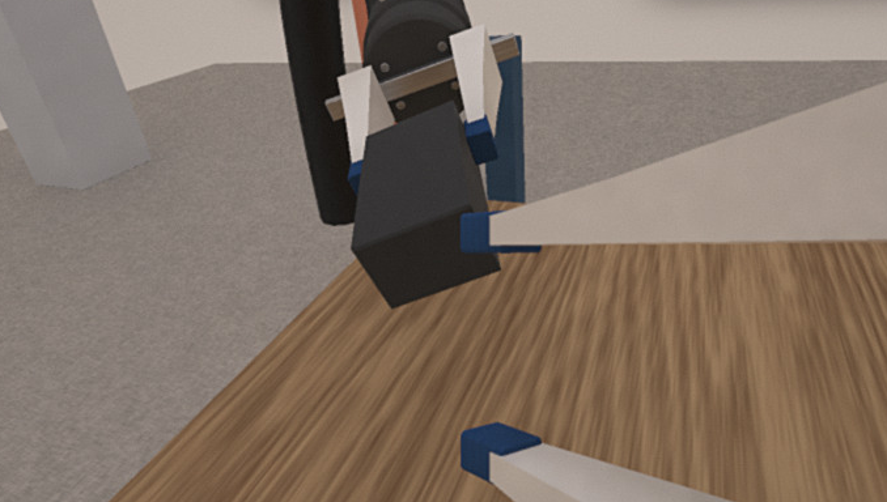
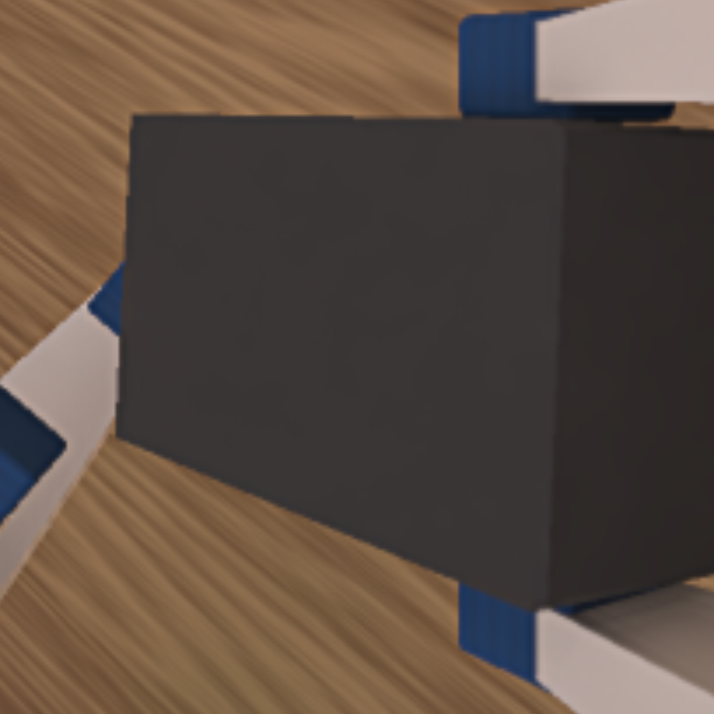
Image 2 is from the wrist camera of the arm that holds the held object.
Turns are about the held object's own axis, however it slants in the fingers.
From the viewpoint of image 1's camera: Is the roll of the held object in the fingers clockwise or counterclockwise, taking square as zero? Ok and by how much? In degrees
counterclockwise, 3°
